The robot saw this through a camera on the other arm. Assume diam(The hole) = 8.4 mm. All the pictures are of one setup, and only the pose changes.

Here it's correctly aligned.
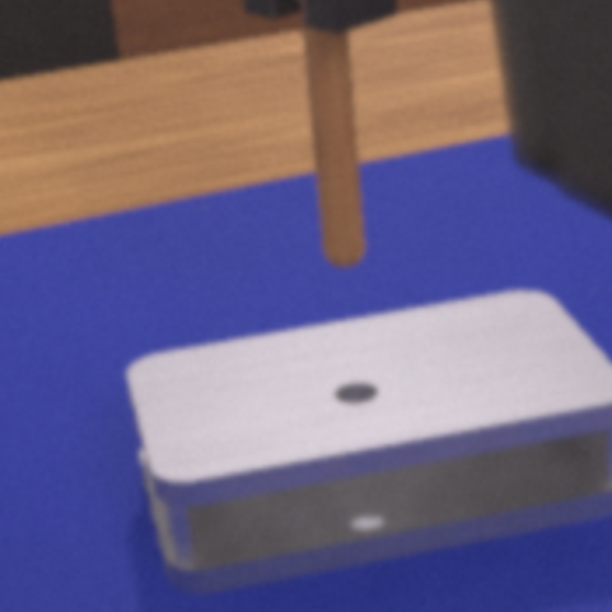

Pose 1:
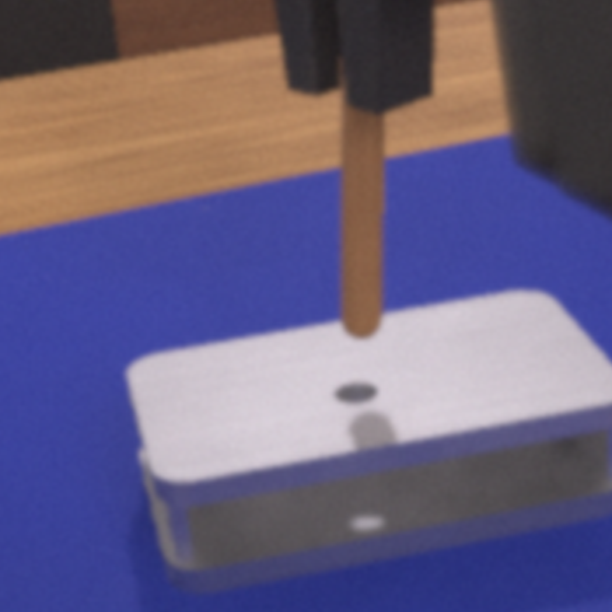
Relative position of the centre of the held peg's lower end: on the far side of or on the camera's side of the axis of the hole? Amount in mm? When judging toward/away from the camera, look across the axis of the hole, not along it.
Far side, 1 mm
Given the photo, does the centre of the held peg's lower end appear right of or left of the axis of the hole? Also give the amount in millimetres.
Right, 2 mm
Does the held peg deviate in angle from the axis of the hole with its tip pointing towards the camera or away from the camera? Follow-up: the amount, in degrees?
Towards, 4°
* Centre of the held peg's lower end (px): (361, 337)
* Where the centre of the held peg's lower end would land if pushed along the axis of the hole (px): (365, 388)

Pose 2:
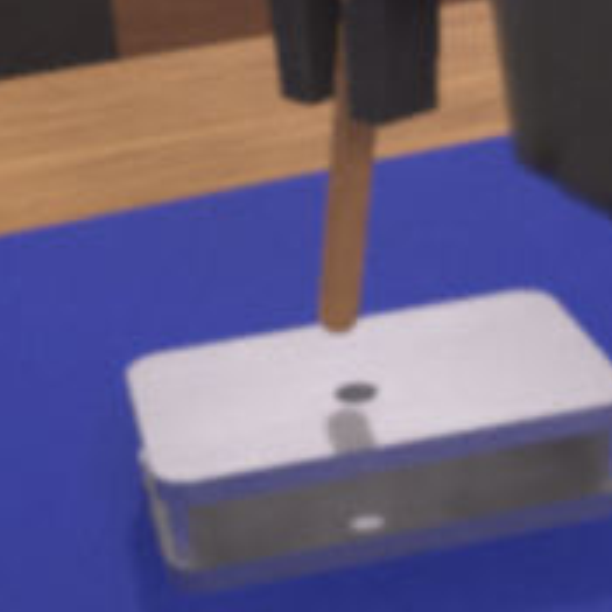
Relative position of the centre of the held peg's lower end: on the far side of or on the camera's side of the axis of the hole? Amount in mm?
Far side, 4 mm
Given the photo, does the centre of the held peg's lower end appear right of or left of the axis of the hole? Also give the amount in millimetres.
Left, 3 mm
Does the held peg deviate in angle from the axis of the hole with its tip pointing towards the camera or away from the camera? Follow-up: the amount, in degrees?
Away, 5°
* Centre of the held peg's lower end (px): (336, 331)
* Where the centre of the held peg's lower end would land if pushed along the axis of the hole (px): (341, 384)

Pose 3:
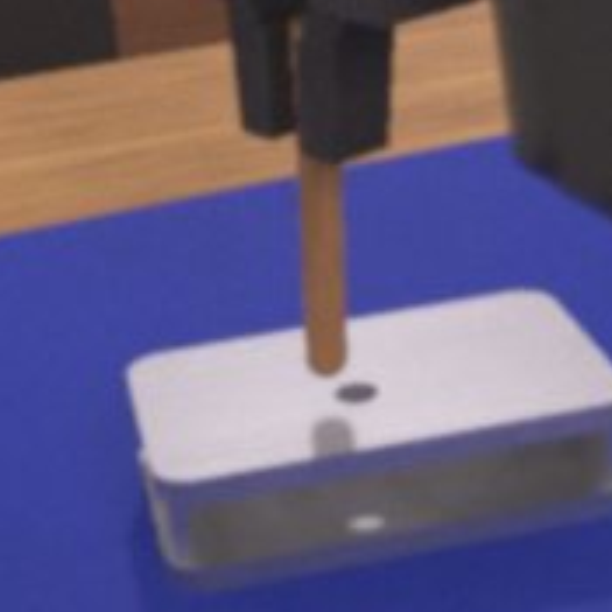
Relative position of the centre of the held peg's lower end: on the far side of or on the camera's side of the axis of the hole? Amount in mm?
Camera's side, 4 mm
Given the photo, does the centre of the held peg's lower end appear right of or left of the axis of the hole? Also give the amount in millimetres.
Left, 5 mm
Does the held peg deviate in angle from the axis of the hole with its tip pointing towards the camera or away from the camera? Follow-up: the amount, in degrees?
Away, 1°
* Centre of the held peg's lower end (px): (327, 375)
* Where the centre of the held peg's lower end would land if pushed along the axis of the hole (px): (330, 405)

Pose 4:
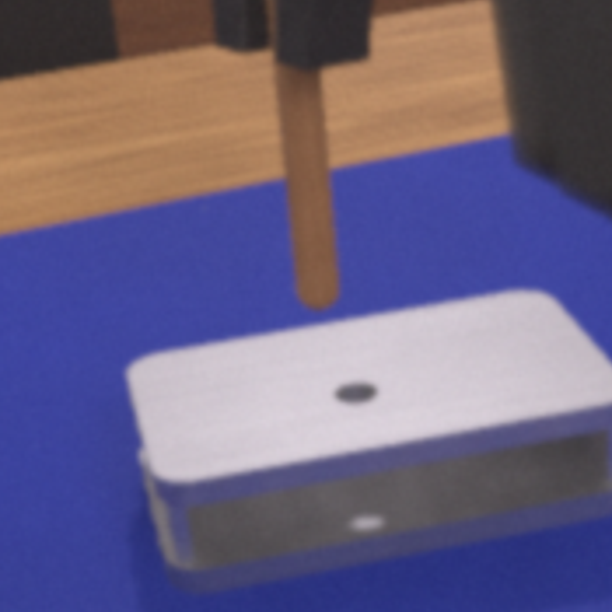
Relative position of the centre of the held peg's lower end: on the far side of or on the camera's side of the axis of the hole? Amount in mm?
Camera's side, 10 mm
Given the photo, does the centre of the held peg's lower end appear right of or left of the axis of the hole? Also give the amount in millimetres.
Left, 5 mm
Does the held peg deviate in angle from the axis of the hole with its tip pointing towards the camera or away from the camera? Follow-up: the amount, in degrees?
0°
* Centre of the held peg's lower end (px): (319, 308)
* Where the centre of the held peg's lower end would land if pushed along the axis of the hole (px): (330, 420)

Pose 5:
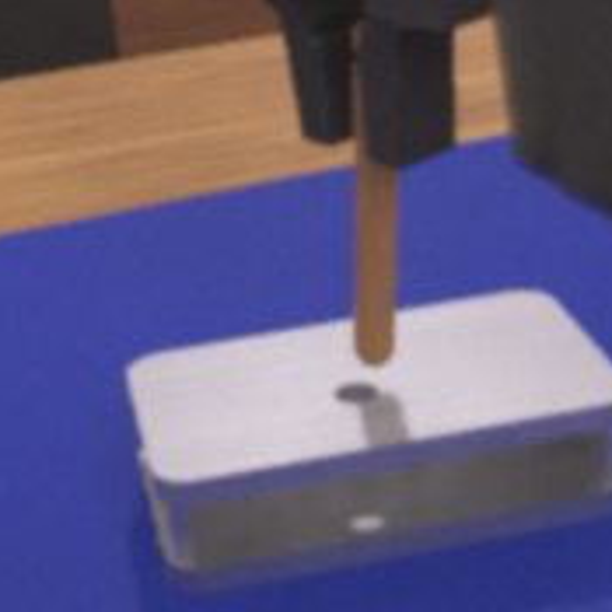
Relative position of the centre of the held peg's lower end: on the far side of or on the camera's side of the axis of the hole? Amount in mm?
Far side, 3 mm
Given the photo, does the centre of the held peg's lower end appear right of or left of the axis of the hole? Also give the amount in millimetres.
Right, 4 mm
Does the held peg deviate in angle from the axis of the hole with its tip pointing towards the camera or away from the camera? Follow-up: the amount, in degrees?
Away, 6°
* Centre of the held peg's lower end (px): (374, 363)
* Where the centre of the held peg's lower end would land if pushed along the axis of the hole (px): (375, 383)

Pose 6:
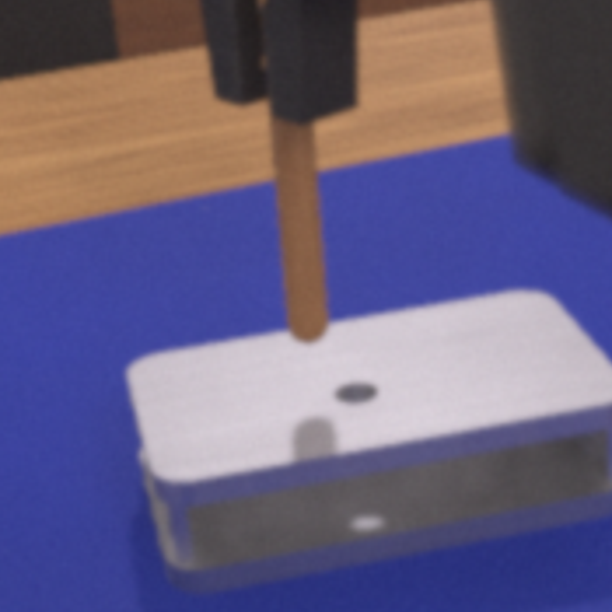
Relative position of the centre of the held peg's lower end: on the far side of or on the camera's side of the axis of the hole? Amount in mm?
Far side, 2 mm
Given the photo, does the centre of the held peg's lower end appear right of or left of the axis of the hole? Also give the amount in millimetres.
Left, 8 mm
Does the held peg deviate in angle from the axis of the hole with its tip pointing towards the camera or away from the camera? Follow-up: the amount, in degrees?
0°
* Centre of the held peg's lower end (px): (309, 341)
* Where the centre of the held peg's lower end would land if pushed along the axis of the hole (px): (314, 393)

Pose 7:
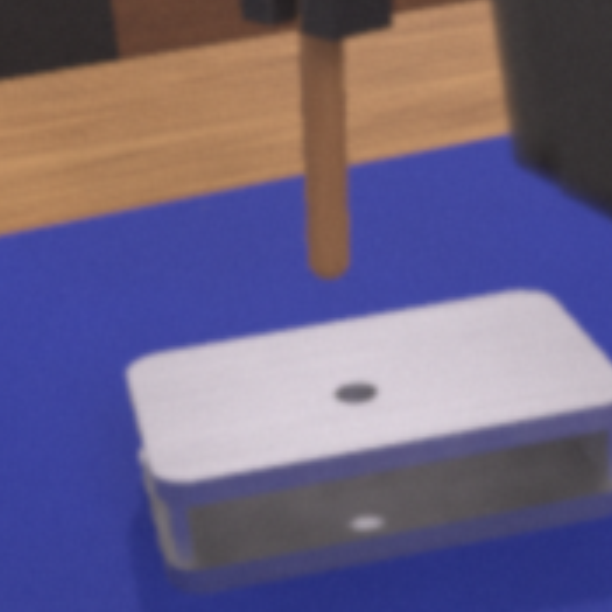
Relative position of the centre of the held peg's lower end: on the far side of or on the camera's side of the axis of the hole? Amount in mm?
Camera's side, 1 mm
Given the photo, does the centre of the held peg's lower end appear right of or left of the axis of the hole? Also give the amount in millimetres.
Left, 3 mm
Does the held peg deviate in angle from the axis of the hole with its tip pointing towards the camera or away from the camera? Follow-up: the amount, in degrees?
Towards, 2°
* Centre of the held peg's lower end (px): (329, 278)
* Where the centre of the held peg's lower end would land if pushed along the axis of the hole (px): (340, 397)
